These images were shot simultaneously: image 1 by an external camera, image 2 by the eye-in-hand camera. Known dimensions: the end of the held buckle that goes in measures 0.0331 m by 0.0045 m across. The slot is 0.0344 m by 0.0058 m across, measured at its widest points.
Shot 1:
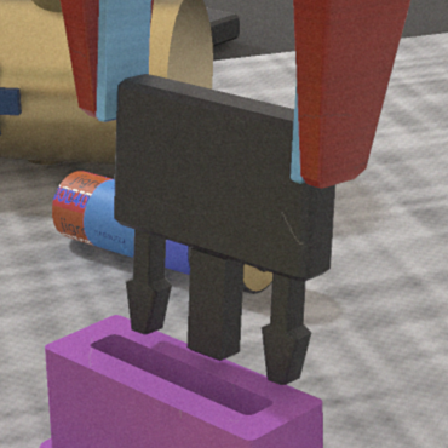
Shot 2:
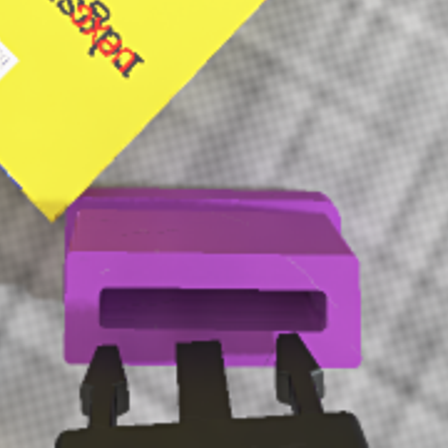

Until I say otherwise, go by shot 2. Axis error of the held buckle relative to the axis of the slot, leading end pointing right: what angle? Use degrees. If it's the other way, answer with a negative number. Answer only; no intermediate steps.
1.3
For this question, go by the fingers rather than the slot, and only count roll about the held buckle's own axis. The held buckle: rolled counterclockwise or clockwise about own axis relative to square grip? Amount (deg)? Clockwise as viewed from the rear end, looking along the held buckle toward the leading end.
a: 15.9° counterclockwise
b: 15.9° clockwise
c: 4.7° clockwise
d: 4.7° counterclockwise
d
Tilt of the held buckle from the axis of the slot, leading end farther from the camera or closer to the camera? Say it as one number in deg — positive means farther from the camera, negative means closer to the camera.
-5.7
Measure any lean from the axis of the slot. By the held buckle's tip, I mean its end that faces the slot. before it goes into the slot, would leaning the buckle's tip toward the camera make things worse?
yes
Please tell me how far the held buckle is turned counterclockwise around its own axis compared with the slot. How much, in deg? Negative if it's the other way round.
4.7
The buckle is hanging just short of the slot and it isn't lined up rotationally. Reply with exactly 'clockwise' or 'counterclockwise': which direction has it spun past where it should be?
counterclockwise
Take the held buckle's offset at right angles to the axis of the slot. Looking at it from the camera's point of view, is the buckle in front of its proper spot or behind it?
behind
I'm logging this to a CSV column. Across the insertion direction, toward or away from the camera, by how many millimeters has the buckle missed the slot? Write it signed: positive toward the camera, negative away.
-4.7
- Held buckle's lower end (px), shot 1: (213, 352)
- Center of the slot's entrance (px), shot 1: (178, 372)
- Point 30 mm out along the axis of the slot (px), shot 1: (170, 184)
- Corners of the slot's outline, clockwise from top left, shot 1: (86, 345), (114, 332), (277, 402), (249, 417)
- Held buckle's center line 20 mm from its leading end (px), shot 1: (218, 225)
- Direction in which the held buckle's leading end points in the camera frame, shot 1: [-0.03, 0.97, 0.26]
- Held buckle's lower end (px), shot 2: (198, 354)
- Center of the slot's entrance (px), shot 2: (213, 309)
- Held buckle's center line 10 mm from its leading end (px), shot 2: (203, 405)
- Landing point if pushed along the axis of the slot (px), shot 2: (197, 346)
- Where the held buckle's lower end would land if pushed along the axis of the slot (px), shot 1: (213, 365)
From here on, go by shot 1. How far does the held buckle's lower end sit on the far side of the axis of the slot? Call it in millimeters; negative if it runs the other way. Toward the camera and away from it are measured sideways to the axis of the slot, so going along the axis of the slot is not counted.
1.9
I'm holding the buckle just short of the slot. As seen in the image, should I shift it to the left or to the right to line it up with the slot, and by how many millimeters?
To the left, 5.3 mm
